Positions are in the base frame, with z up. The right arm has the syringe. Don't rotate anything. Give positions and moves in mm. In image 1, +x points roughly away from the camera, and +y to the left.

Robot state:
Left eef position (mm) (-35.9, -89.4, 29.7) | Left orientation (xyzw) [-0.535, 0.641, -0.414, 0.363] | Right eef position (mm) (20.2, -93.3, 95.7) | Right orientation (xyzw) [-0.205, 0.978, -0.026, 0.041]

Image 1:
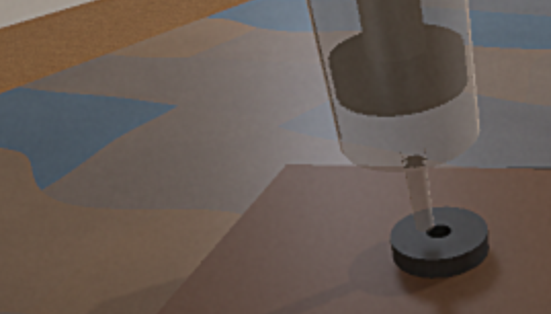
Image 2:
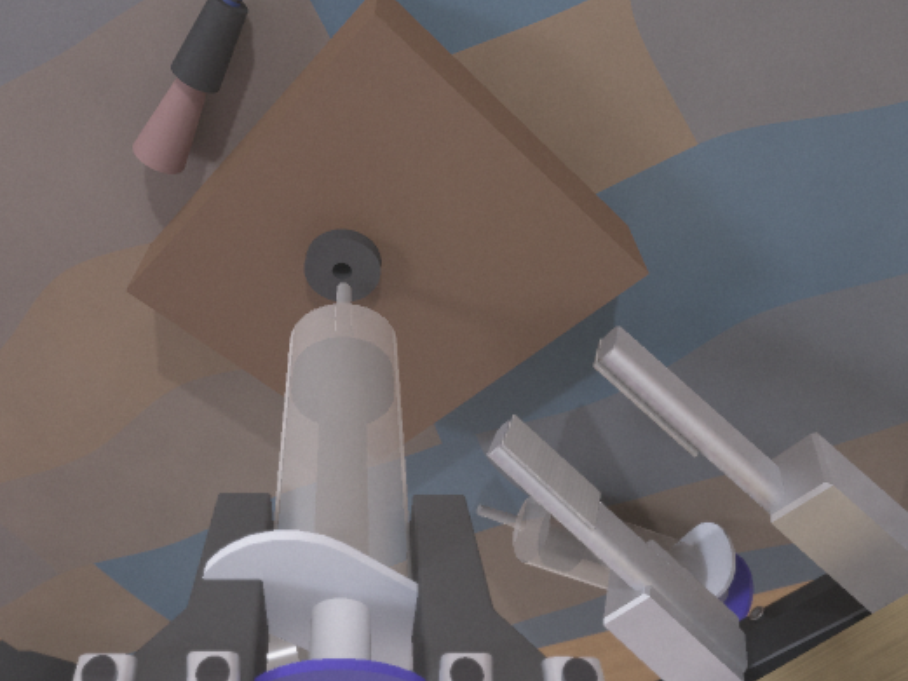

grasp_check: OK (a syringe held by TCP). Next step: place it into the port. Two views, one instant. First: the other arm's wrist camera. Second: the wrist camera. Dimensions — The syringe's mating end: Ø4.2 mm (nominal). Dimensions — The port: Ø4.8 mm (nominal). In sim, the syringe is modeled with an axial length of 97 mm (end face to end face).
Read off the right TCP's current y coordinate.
-93.3 mm

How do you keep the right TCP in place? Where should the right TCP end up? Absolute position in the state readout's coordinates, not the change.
(20.2, -93.3, 95.7)
